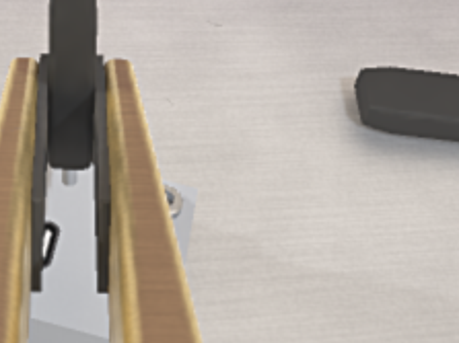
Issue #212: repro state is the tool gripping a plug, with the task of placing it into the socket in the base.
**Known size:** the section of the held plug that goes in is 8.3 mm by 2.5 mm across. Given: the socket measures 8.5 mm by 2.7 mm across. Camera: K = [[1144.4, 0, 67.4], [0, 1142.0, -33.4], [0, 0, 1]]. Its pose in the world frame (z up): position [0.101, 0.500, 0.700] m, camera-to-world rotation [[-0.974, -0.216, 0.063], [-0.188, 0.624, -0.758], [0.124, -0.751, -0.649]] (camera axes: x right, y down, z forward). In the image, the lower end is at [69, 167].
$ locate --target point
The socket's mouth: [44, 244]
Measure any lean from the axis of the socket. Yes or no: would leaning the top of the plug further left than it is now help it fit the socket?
no
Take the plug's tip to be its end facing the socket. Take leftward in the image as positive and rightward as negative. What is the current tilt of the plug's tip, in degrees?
-7°
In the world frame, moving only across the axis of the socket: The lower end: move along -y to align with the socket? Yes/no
No
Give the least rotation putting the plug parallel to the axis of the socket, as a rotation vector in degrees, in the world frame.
[-1, -7, 0]
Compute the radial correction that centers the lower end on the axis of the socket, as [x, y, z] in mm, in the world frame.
[1.3, 7.9, 0.0]
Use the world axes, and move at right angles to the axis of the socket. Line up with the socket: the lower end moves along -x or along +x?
+x
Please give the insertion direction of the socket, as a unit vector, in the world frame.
[0.00, 0.00, -1.00]
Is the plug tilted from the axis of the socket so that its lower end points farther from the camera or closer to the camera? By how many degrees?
Closer, 1°
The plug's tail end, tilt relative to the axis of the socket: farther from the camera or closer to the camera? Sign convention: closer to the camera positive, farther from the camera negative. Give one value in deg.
-1
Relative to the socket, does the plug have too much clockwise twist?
No.
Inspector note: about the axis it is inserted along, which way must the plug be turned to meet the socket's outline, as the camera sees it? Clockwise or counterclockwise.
clockwise
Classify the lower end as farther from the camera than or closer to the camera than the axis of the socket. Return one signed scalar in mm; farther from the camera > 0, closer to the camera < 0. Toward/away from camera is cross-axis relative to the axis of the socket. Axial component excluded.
7.8
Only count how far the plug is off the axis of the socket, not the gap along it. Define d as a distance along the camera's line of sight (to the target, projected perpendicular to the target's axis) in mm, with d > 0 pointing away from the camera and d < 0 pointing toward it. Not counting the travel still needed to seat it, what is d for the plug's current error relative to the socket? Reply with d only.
7.8
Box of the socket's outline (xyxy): [32, 223, 56, 265]
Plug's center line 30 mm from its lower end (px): [72, 31]
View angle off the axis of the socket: 36°
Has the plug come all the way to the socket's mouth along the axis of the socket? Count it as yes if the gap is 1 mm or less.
No
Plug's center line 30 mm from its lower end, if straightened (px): [95, 37]
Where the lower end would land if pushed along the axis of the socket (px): [61, 208]
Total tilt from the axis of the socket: 7°
